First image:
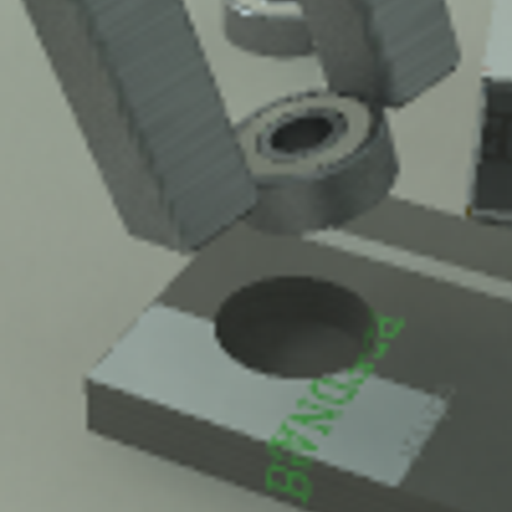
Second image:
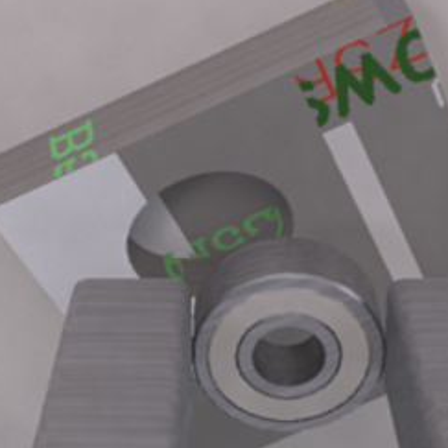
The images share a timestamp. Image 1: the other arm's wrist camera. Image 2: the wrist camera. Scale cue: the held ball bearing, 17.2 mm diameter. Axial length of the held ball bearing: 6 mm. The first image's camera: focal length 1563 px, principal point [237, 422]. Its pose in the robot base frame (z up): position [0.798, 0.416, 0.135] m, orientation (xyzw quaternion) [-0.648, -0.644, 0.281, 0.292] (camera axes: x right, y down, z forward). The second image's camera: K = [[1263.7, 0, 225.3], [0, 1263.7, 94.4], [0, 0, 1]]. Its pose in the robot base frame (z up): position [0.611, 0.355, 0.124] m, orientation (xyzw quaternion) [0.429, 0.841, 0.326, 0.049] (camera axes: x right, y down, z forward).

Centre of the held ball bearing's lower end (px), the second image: [285, 316]
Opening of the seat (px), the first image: [296, 325]
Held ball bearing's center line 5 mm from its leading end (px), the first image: [303, 142]
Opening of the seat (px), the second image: [211, 237]
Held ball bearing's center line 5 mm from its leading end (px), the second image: [288, 349]
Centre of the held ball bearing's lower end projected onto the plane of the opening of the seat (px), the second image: [252, 212]
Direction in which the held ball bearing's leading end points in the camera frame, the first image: [0.26, 0.73, 0.63]
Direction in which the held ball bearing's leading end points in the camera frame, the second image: [0.00, -0.43, 0.90]
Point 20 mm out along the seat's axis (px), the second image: [253, 388]

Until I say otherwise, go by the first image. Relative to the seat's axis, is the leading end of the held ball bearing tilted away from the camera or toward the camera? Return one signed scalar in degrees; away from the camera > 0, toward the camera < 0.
0
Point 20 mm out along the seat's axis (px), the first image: [304, 164]
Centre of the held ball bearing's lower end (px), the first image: [315, 184]
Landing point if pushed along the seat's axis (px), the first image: [309, 298]

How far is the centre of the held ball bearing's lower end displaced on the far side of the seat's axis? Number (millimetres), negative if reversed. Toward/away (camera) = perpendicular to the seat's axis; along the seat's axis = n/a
4.9
